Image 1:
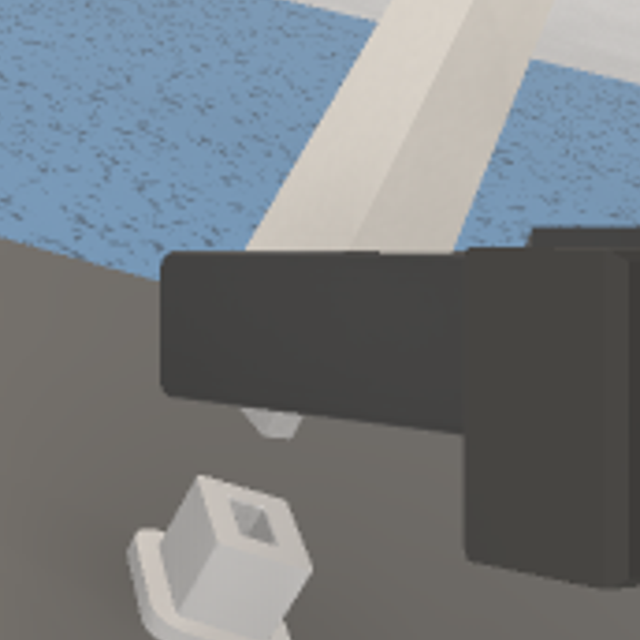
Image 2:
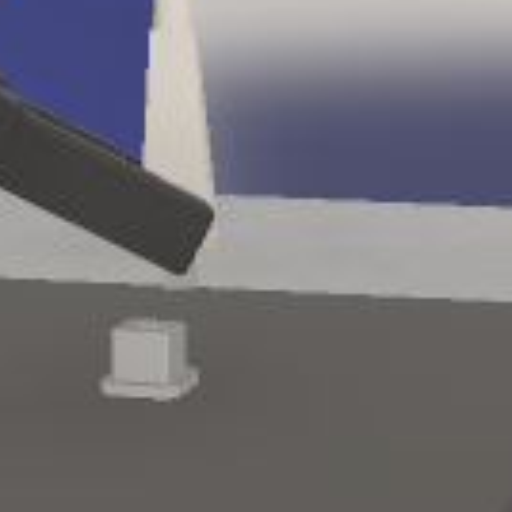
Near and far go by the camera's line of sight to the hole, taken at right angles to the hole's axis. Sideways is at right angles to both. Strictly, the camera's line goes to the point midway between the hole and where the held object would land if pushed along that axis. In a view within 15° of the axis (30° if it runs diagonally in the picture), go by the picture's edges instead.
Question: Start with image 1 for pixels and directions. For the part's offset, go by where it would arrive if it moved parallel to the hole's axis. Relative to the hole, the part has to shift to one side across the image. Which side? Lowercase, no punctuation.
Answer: right
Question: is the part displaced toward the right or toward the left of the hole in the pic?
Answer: toward the left
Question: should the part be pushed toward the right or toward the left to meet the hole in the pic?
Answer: toward the right
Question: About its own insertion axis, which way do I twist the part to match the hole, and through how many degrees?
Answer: Clockwise, through 16 degrees.
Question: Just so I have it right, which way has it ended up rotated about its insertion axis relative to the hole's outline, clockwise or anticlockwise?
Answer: Anticlockwise
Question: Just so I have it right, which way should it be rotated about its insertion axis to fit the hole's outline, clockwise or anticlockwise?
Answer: Clockwise
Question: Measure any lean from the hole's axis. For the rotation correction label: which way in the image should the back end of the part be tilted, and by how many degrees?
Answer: Right, 2°
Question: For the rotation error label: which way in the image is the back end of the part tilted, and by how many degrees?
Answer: Left, 2°
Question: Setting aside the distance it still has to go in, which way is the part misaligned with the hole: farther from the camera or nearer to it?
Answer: Farther
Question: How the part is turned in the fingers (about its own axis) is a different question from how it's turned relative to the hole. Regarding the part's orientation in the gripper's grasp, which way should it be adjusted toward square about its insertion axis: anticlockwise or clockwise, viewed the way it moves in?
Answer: Anticlockwise
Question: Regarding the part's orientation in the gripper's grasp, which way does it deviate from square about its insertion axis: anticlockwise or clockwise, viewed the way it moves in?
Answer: Clockwise
